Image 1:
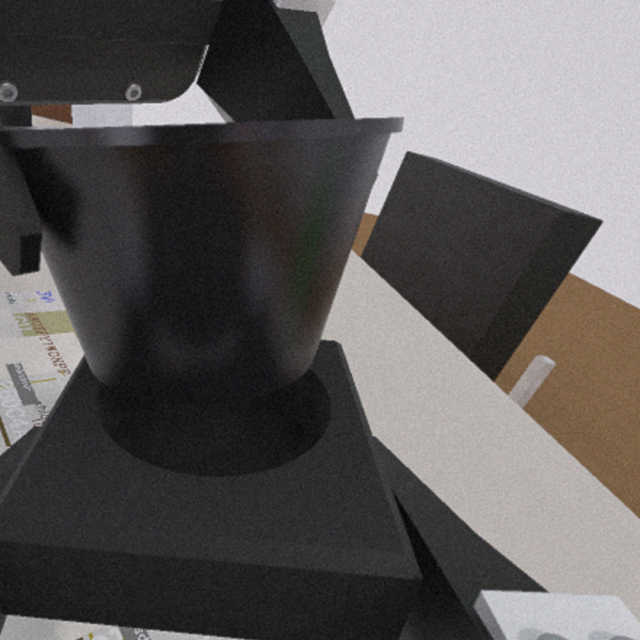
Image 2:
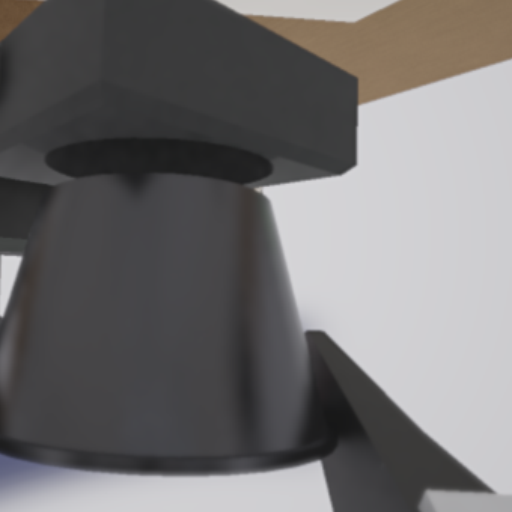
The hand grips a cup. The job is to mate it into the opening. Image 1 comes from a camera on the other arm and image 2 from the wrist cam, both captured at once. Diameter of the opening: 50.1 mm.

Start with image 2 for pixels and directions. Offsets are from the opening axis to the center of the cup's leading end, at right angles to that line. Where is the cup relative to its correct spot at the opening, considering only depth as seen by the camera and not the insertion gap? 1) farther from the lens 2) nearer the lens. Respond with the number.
2

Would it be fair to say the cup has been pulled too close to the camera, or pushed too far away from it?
pulled

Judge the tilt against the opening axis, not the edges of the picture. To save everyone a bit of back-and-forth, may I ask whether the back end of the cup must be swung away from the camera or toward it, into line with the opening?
Away
